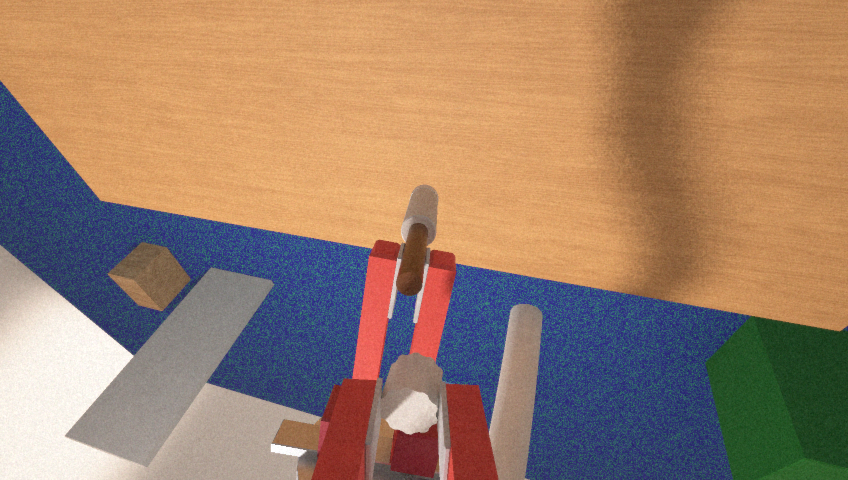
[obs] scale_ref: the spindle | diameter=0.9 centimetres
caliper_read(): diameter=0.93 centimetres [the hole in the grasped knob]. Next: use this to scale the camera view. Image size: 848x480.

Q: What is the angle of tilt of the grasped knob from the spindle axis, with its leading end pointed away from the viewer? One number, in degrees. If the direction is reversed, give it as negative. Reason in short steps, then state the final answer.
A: If it were straight, the grasped knob would be seen about 41° from end-on
It's seen about 42° from end-on
Its rear end leans 42 - 41 = 1° away from the viewer, so its leading end points toward the viewer
Final answer: -1
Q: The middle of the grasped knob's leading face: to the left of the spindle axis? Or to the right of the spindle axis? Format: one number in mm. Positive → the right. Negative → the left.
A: 6.5
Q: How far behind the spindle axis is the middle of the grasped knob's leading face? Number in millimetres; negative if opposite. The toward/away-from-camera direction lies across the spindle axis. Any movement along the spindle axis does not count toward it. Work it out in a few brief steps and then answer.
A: Leading end at [416, 374], spindle at [409, 284]
Gap along the axis ≈ 3.6 mm
Pushed straight on, it lands at [417, 367]
Its miss has a component of 81.8 px away from the viewer
Scale that way ≈ 2.41 px/mm
Offset = 81.8 / 2.41 = 33.9 mm
Final answer: 33.9
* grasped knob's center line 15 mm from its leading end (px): [409, 406]
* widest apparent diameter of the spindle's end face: 27 px
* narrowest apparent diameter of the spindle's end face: 24 px
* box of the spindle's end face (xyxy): [395, 272, 422, 295]
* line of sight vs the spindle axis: 28°
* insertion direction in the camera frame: [0.06, -0.36, 0.93]
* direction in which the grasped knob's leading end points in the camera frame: [0.15, -0.37, 0.92]
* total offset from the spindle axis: 34.5 mm
